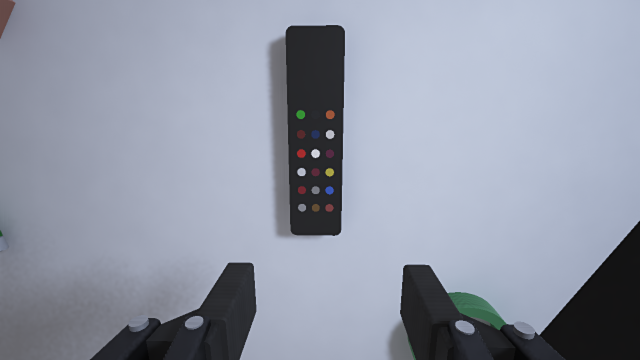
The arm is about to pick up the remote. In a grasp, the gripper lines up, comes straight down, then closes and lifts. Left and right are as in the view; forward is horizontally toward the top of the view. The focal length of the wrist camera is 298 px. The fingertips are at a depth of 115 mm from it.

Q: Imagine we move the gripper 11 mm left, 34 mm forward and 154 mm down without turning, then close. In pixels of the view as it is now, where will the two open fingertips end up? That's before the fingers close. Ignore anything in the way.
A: (283, 146) and (348, 146)

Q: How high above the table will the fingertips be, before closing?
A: 12 mm

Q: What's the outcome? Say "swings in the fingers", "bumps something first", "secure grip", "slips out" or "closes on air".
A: secure grip
